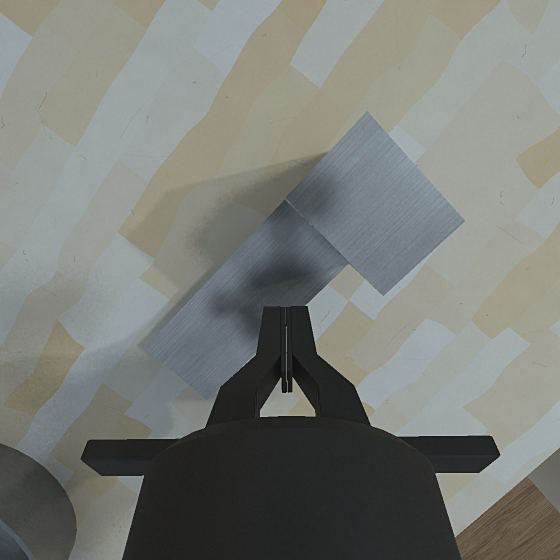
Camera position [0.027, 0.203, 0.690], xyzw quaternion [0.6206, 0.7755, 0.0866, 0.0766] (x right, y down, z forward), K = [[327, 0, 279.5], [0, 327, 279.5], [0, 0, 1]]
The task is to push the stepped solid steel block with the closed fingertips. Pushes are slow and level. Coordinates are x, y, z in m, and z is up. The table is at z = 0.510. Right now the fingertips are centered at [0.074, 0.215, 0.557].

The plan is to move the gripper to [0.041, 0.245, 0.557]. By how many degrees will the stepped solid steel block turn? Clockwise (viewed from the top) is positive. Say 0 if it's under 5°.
-13

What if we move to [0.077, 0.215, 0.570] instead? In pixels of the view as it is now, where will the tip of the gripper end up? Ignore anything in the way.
[283, 338]

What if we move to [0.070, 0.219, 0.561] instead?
[298, 315]

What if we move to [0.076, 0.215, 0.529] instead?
[284, 305]

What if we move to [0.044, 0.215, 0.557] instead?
[301, 252]

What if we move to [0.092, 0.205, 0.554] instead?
[254, 349]
